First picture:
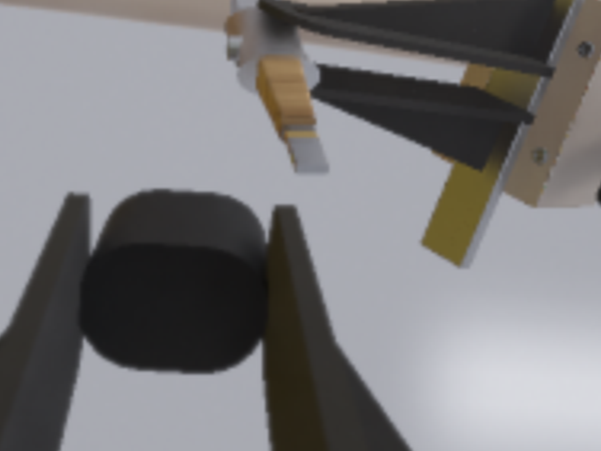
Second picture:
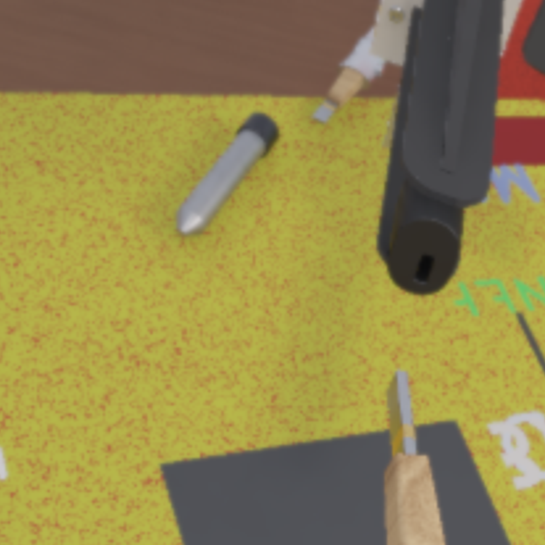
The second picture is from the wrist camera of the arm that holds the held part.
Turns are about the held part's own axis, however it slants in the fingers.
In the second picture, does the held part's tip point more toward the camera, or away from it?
away

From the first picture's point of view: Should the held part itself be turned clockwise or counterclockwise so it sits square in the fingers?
clockwise
